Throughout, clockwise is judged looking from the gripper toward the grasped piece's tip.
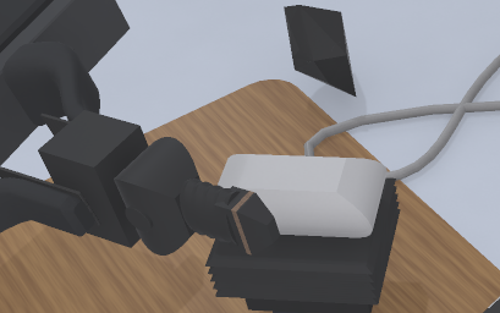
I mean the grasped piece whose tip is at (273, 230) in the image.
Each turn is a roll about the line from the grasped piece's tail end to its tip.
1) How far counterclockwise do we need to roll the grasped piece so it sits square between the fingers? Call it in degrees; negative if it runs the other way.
-7

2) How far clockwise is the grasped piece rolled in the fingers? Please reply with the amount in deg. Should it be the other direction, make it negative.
-7
